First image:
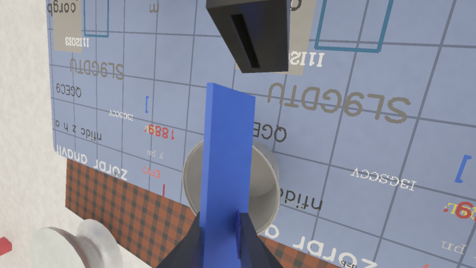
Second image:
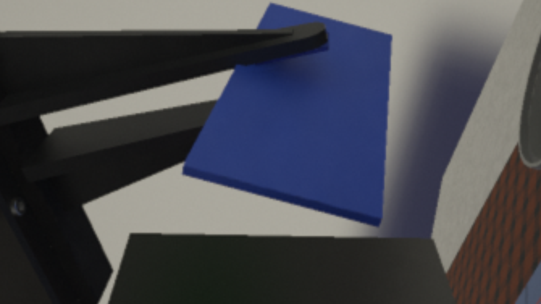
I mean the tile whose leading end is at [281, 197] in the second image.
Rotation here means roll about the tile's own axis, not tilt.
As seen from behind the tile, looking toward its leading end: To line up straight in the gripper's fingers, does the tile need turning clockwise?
yes

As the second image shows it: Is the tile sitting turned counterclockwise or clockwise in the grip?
clockwise
